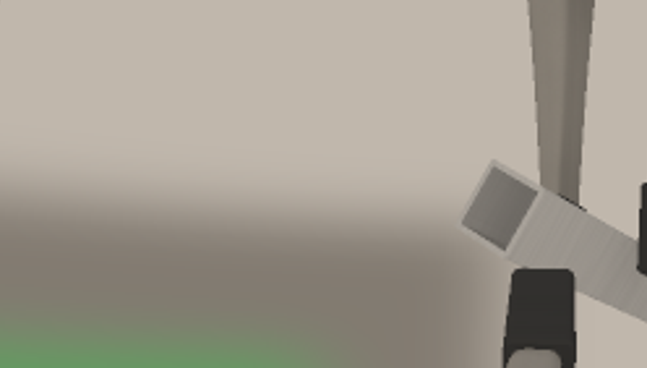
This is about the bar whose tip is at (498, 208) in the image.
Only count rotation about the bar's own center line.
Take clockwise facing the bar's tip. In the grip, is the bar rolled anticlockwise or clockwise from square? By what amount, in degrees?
clockwise, 31 degrees
